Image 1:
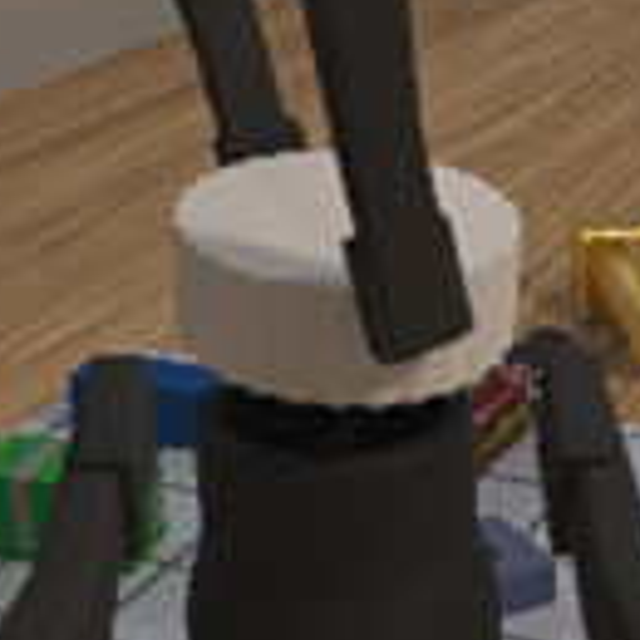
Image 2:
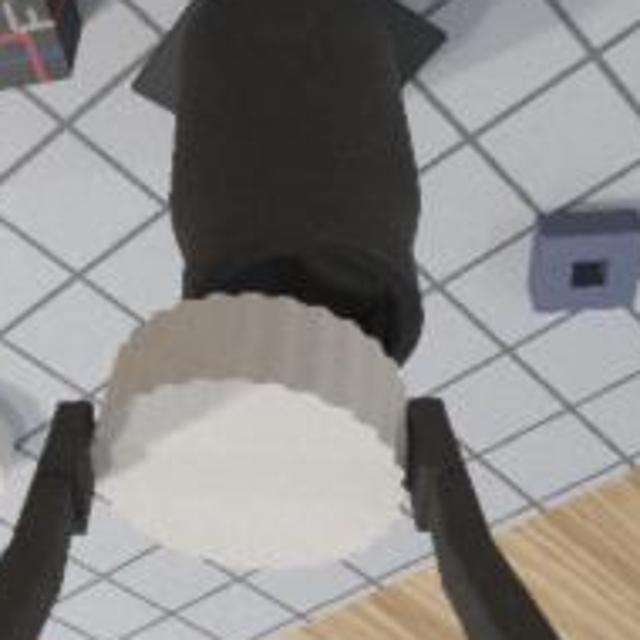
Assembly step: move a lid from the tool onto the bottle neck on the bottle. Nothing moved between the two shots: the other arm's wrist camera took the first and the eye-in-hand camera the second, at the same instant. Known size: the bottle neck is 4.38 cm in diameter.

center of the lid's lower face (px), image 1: x=343, y=321
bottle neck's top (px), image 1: x=333, y=404
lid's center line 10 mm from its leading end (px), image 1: x=346, y=259
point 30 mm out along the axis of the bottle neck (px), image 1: x=324, y=219
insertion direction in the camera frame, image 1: [0.04, 0.97, 0.26]
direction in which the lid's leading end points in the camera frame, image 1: [-0.03, 0.93, 0.36]
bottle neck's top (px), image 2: x=302, y=329
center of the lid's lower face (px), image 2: x=258, y=398
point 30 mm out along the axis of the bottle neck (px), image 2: x=309, y=464
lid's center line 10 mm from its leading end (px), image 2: x=251, y=446
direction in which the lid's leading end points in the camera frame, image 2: [0.12, -0.68, 0.72]
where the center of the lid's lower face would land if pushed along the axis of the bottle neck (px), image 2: x=257, y=327
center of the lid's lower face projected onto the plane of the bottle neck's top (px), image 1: x=348, y=424

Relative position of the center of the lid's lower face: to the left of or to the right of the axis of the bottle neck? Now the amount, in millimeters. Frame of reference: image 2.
7.9 mm left

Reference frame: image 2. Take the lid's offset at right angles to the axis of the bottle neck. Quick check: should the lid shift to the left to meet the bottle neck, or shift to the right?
It should shift to the right.

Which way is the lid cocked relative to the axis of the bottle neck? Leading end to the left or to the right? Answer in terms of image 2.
right
